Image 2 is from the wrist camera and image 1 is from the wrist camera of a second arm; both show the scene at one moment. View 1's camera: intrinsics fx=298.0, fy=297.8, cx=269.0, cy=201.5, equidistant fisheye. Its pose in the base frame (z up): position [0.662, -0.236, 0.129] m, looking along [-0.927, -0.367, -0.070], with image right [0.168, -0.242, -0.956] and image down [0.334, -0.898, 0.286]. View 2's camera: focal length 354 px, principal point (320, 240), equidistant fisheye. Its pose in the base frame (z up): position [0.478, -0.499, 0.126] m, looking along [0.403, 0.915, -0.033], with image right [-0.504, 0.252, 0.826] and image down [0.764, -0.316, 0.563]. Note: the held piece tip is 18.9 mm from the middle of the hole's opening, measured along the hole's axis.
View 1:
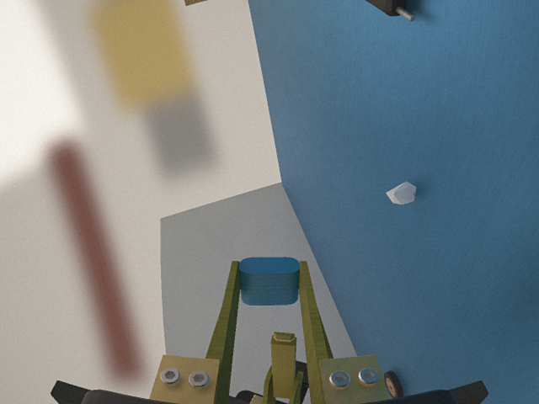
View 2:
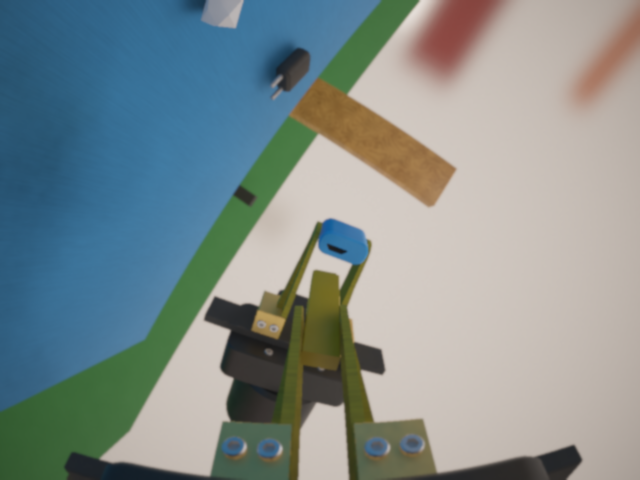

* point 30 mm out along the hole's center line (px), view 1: (275, 342)
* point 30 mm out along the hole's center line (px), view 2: (336, 280)
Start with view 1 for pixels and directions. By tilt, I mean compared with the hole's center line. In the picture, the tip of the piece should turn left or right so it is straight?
right
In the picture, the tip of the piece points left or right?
left
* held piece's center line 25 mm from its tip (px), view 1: (283, 361)
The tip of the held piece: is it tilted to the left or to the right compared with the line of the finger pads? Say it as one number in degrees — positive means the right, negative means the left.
-3
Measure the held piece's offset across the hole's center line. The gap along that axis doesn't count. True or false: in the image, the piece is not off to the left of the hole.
True
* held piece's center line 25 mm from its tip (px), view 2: (323, 299)
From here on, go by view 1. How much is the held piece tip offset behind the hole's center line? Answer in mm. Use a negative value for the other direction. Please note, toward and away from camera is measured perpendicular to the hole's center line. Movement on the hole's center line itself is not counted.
-4.5
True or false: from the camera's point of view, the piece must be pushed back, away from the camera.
True
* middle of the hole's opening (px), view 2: (336, 249)
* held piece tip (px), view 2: (325, 273)
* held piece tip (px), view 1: (283, 334)
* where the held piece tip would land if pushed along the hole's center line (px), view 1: (284, 305)
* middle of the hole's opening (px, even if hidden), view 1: (276, 299)
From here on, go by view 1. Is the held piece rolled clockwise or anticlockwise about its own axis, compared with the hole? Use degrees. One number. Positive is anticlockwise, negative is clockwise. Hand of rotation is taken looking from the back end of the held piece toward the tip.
11
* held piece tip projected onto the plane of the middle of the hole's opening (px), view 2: (326, 254)
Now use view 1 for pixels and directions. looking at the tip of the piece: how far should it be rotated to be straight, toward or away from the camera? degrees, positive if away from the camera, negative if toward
+5°
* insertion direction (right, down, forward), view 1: [0.00, -0.94, -0.34]
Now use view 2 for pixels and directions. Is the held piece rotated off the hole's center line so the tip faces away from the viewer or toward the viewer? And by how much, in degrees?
5° away
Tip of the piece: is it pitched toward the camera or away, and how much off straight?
Away, 5°
